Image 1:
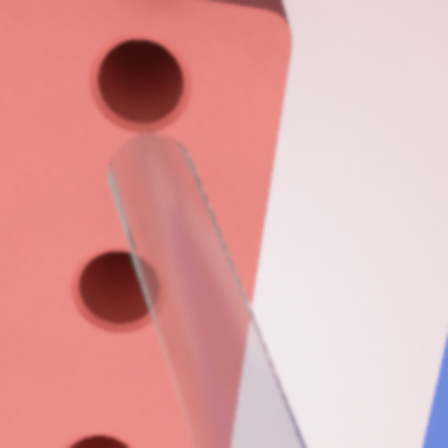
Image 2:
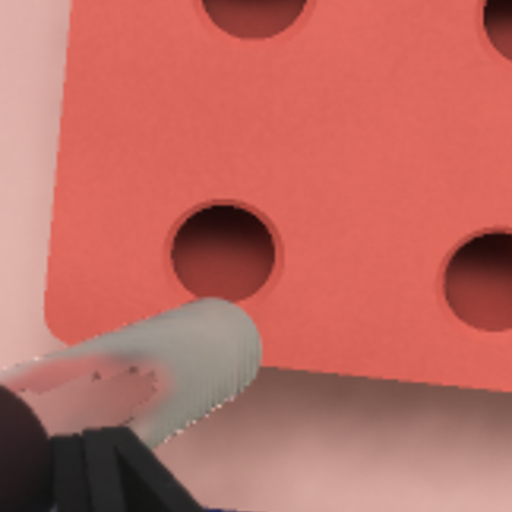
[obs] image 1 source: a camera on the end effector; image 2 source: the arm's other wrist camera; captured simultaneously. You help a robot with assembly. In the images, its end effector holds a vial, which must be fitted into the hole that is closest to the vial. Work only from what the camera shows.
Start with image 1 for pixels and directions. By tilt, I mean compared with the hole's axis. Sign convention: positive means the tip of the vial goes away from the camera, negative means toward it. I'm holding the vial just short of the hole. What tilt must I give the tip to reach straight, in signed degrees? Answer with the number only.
13

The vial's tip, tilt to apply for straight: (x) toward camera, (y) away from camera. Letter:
y

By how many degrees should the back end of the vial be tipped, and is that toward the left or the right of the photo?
13°, toward the left.

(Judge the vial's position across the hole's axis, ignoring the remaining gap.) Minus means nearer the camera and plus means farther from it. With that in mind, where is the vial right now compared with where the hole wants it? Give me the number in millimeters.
+0.7 mm

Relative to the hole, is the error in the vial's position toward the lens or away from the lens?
Away from the lens

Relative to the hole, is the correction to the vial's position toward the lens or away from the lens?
Toward the lens

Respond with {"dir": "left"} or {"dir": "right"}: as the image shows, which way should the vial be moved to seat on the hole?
{"dir": "left"}
